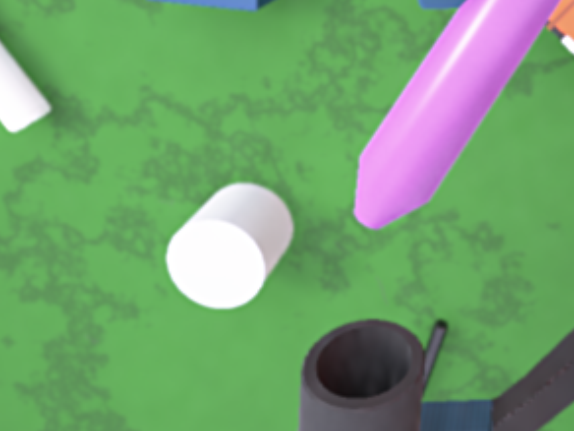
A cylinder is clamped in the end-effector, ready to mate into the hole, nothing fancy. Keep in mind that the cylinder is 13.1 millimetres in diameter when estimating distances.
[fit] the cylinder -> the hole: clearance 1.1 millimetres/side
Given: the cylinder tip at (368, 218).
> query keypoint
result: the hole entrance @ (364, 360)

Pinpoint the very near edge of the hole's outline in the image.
(362, 398)
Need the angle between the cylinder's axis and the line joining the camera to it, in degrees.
66
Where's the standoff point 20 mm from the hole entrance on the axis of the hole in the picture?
(372, 248)
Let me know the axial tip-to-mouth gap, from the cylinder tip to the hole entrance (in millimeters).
24.4
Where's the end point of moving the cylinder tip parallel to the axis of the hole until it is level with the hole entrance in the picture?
(359, 354)
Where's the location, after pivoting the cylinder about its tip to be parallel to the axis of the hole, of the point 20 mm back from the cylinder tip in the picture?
(375, 99)
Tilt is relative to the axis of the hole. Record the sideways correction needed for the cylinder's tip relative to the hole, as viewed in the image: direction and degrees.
Right, 30°
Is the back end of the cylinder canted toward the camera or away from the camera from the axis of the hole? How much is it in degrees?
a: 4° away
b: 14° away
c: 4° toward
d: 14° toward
a
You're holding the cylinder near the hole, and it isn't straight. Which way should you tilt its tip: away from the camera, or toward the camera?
away
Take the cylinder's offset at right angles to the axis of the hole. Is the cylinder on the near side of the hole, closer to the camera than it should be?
No
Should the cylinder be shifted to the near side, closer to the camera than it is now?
Yes
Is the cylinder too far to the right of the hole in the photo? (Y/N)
N
